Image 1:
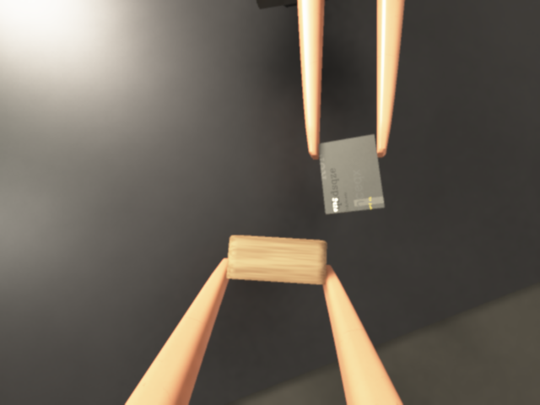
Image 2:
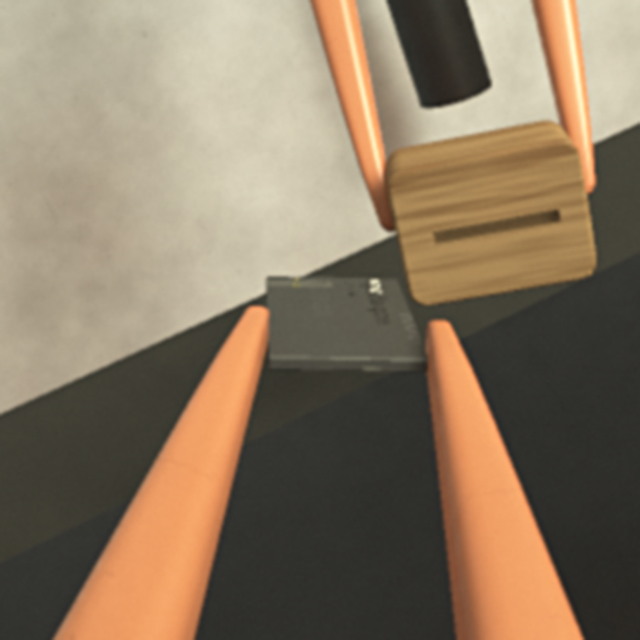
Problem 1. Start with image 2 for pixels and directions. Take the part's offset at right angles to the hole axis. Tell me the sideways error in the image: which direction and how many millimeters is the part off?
Left, 32 mm
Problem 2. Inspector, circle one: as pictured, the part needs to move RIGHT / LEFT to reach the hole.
Right
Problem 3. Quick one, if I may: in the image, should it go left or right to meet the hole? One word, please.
right
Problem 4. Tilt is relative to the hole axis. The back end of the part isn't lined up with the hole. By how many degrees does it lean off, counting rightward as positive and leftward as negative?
+8°
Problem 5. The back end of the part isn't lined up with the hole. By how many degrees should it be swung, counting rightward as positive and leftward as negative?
-8°
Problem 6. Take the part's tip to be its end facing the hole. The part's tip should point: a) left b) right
b
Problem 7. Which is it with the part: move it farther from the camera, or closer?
Move it closer to the camera, 2 mm.
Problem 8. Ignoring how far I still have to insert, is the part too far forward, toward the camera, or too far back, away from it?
It's too far back.
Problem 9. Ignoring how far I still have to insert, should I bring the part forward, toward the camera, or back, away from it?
I should bring it forward.
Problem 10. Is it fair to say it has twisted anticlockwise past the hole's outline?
No
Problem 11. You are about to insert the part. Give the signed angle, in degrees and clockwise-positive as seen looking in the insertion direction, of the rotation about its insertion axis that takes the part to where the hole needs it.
-16°
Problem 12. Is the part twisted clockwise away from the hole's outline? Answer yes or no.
Yes
